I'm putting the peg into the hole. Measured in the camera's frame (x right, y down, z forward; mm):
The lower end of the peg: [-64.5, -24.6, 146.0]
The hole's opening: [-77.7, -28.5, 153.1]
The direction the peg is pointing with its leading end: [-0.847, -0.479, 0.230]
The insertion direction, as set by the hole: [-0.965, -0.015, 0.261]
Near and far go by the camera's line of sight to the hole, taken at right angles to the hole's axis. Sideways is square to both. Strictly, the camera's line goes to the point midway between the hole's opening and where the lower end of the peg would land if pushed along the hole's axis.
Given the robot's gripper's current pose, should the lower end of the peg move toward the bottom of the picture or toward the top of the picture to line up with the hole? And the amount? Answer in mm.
2.9 mm up

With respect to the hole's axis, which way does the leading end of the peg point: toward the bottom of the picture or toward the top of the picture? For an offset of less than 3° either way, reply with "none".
Up

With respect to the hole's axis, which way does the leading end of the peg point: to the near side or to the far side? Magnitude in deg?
6° to the far side

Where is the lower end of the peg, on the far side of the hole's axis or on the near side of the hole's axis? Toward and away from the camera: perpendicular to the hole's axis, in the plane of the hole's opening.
Near side
